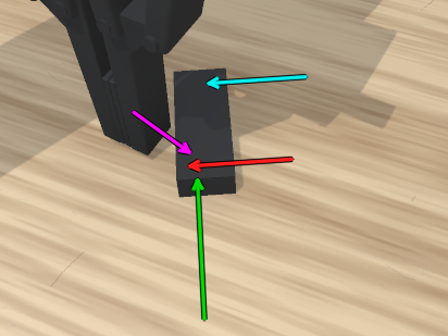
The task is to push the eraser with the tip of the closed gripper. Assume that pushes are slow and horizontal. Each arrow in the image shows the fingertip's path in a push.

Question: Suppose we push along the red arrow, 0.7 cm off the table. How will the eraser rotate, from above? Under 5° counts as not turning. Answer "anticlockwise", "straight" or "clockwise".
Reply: clockwise
